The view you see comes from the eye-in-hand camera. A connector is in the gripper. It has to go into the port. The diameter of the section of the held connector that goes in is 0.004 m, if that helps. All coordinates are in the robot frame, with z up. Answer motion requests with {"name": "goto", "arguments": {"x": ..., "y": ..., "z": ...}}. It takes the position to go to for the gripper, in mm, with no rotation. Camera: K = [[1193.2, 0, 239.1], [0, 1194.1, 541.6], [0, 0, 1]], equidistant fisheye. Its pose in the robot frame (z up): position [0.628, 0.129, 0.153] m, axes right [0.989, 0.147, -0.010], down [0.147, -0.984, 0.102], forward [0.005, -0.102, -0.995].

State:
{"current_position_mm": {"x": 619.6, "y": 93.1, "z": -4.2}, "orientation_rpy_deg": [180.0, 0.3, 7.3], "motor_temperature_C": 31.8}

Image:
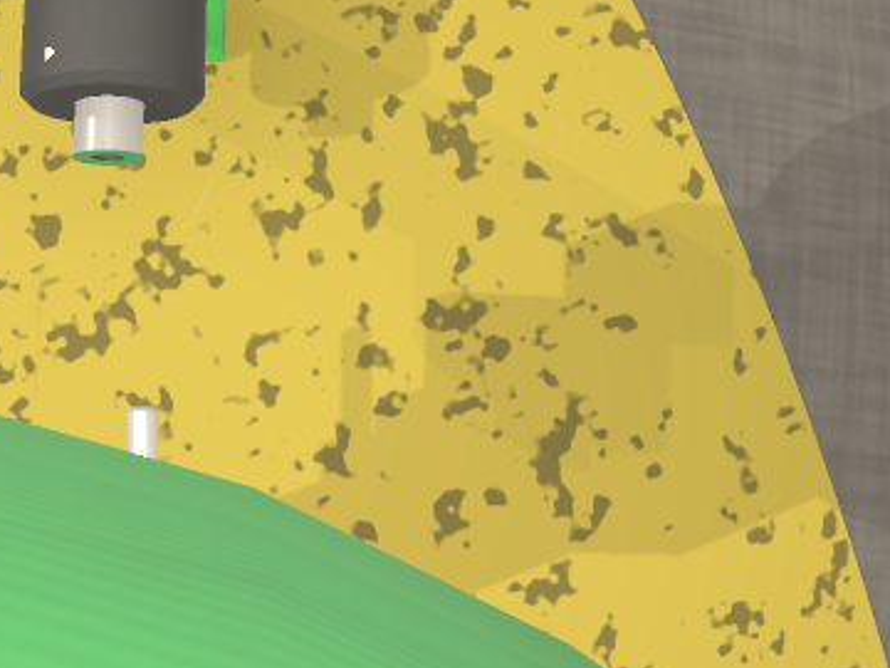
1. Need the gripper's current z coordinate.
-4.2 mm
